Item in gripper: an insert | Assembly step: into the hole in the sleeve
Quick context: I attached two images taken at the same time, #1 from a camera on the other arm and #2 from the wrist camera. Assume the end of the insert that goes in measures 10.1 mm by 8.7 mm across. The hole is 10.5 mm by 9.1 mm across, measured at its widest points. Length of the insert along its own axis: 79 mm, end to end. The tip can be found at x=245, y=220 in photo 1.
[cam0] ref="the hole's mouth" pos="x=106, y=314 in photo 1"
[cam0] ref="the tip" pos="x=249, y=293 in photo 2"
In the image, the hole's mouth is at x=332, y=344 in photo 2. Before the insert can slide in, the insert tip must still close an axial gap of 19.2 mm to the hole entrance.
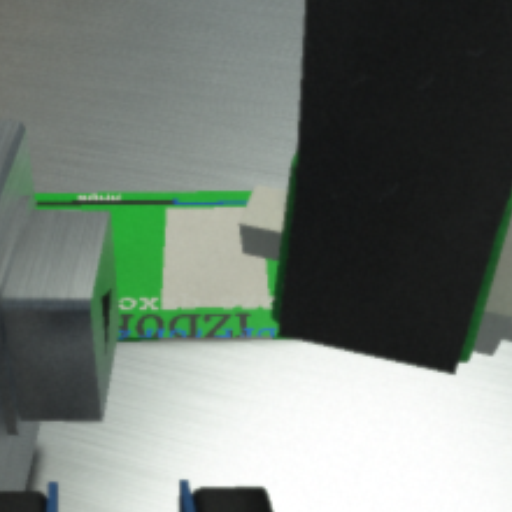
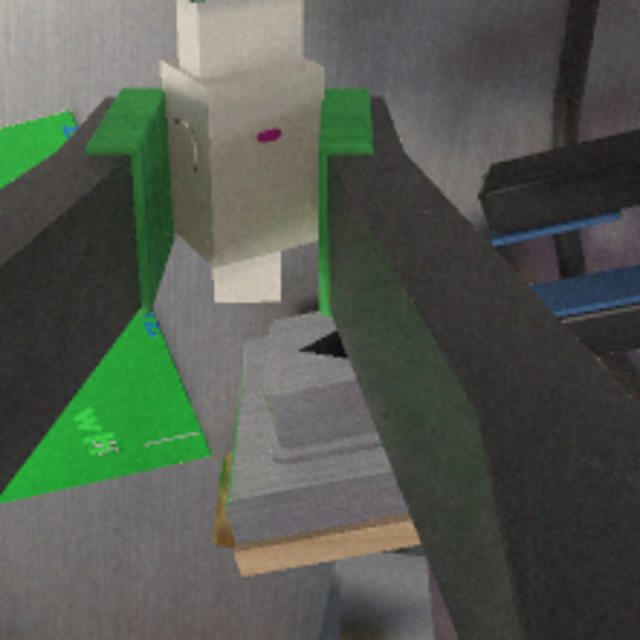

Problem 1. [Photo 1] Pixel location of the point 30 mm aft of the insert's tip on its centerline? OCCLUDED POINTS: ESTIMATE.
x=461, y=264

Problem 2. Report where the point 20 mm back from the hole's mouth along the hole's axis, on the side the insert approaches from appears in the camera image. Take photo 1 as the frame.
x=249, y=316

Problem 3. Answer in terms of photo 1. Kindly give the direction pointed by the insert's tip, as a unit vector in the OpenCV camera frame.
[-0.96, -0.21, 0.17]

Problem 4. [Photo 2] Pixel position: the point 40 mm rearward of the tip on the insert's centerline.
x=240, y=42

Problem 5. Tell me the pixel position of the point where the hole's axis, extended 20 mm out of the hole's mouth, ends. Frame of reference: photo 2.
x=303, y=243

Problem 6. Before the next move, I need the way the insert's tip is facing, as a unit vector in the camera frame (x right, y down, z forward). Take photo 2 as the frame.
[0.00, 0.94, 0.34]

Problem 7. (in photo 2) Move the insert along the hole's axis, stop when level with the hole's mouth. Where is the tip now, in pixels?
x=280, y=392

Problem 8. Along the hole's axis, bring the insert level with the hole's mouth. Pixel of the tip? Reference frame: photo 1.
x=108, y=219

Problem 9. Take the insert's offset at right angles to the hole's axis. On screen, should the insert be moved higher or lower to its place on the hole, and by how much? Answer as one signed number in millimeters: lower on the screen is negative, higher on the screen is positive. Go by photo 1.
-13 mm

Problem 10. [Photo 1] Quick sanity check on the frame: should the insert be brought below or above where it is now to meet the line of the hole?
Below

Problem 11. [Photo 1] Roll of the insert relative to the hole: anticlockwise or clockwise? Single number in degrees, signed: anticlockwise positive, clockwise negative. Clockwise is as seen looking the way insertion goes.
32

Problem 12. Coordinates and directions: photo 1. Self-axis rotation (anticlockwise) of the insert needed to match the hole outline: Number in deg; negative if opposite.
-32

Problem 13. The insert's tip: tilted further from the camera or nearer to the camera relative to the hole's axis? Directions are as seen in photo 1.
Further

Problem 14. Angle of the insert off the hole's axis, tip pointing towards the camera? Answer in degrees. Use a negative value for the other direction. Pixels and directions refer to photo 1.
-8

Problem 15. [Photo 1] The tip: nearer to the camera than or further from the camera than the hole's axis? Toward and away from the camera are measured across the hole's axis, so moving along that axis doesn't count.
Further

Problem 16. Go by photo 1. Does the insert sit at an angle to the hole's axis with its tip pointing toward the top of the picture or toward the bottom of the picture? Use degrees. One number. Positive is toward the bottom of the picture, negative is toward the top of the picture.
-11

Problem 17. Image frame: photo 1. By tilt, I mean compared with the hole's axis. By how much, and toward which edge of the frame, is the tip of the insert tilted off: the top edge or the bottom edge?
11° toward the top edge
